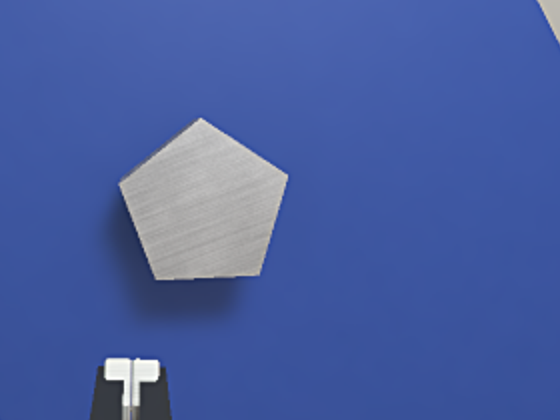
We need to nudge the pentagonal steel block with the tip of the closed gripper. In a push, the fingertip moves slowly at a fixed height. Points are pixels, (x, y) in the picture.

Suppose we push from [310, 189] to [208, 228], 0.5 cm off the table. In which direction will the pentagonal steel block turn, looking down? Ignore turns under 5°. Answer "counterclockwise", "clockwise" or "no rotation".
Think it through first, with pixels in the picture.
In the picture, it goes mostly left.
The center of mass is at [200, 202]. Projected to the push's height, it's at [197, 199].
The push's line passes below the center of mass.
Pushing left, below the center of mass, turns it clockwise.
Answer: clockwise
